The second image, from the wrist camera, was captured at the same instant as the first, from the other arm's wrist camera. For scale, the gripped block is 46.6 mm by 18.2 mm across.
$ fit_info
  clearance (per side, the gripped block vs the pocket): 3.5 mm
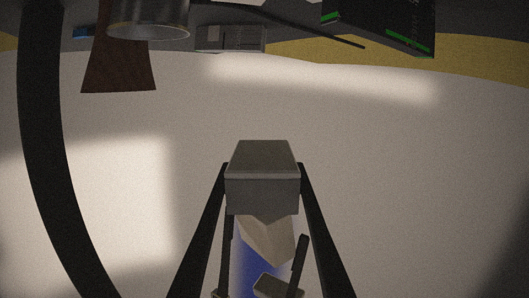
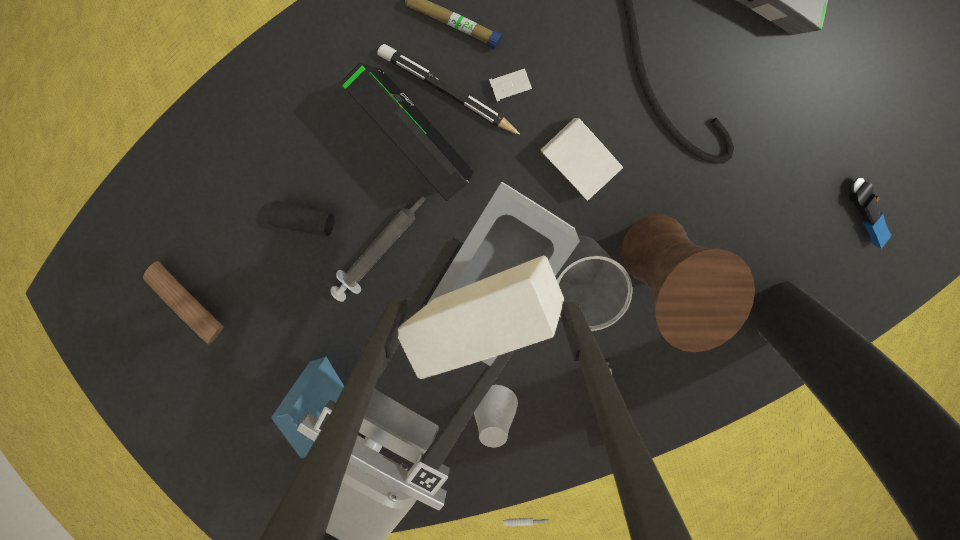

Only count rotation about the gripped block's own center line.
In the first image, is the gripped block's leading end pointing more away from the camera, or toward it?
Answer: toward
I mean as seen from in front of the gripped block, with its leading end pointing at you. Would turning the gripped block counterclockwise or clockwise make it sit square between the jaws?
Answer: counterclockwise
